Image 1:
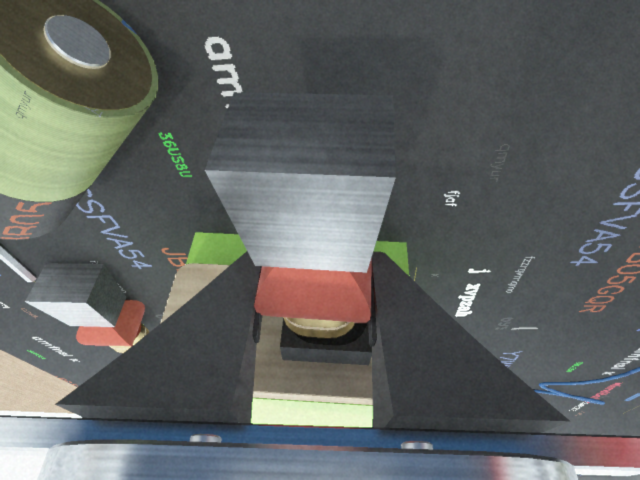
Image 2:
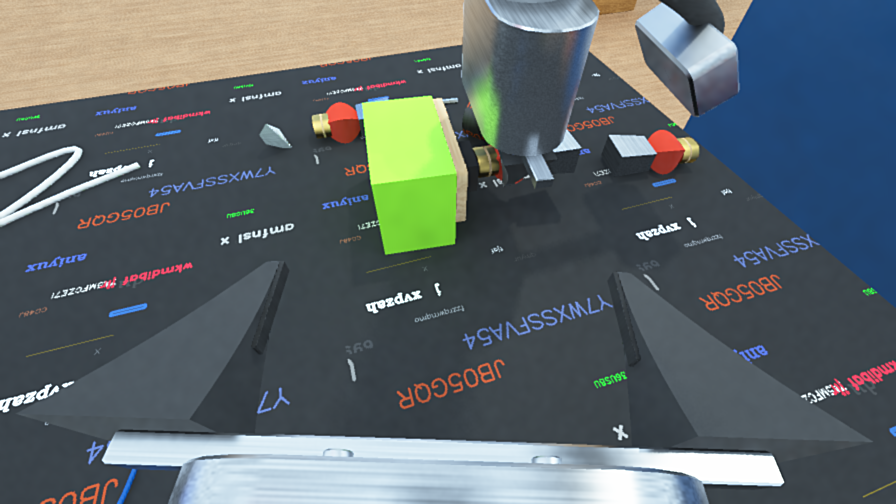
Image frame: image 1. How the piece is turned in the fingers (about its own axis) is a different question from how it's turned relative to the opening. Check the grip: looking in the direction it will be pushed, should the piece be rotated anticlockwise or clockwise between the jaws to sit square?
It should be rotated anticlockwise between the jaws.
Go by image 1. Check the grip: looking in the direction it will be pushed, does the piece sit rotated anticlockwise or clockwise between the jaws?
It sits rotated clockwise between the jaws.
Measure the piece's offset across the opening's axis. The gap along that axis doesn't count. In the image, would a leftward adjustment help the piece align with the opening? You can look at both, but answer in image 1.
No
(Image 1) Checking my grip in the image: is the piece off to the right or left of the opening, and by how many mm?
Left, 2.3 mm
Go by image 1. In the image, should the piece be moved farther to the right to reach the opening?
Yes
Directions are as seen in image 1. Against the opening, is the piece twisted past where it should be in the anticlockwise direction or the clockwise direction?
clockwise
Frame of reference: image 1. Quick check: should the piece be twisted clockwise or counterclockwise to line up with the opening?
counterclockwise
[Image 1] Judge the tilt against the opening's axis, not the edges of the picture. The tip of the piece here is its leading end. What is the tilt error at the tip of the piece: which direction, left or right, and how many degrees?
Right, 2°
